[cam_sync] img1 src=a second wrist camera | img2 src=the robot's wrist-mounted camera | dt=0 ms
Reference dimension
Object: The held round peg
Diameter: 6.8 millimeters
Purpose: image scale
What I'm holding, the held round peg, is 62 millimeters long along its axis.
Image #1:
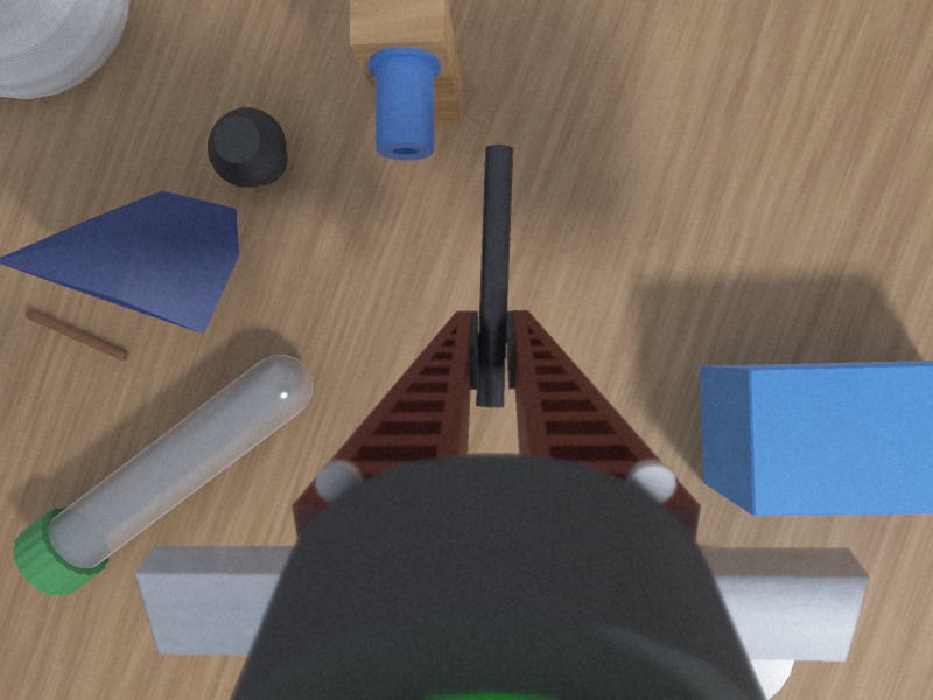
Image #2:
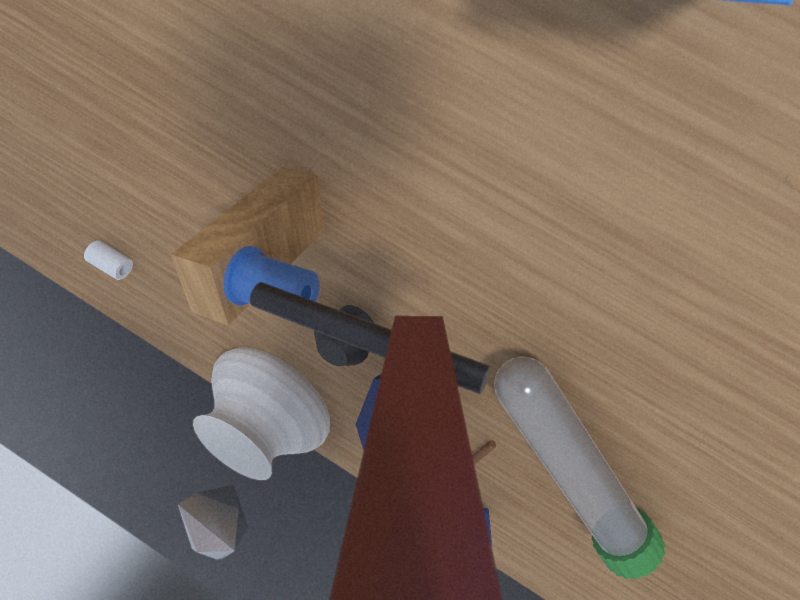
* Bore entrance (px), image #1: (405, 152)
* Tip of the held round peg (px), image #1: (499, 148)
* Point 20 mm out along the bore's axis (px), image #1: (405, 221)
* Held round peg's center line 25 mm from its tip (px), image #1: (495, 252)
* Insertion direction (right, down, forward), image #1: [-0.01, -1.00, 0.01]
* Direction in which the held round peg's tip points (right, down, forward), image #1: [0.04, -1.00, 0.01]
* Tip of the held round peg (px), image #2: (258, 294)
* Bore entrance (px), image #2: (306, 295)
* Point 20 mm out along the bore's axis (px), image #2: (358, 312)
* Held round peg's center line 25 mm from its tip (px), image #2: (341, 326)
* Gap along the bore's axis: 9 mm
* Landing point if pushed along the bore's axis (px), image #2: (229, 285)
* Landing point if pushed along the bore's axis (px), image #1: (499, 110)
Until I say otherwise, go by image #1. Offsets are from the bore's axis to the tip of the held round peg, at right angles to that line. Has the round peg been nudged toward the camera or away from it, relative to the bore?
Toward it
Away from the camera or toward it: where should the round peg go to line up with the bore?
Away from it
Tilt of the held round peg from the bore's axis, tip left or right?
Right
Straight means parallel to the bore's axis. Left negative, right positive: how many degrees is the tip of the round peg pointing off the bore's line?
3°
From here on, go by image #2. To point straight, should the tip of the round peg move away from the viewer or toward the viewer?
away
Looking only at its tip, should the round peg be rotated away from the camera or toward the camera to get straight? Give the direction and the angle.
Away from the camera, 2°
